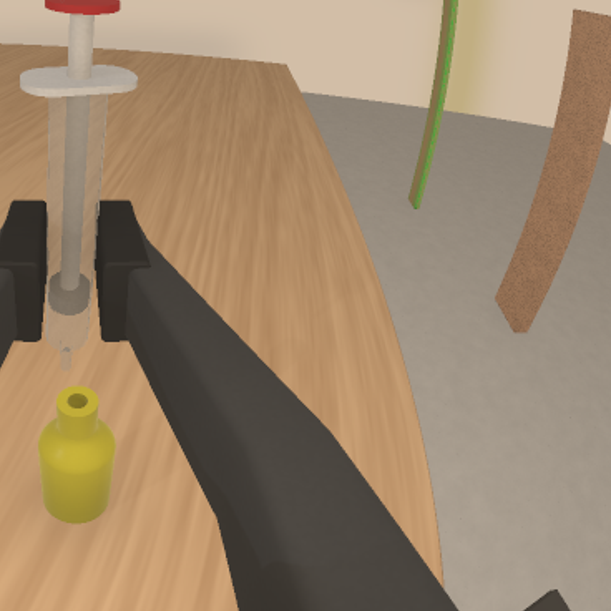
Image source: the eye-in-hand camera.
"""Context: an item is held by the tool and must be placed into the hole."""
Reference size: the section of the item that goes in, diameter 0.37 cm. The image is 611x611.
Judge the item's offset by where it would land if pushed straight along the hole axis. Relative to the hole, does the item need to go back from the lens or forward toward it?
Forward toward the lens, 3.5 mm.
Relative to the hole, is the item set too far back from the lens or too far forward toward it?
Too far back from the lens, 3.5 mm.
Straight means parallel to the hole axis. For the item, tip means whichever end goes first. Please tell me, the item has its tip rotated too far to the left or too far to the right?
Too far to the left.
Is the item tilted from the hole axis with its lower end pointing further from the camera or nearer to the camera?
further
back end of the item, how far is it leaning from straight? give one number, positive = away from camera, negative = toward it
-6°
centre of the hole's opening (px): (77, 400)
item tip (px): (65, 367)
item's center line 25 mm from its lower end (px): (68, 312)
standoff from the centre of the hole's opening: 1.20 cm
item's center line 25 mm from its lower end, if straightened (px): (64, 304)
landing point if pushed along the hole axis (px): (65, 392)
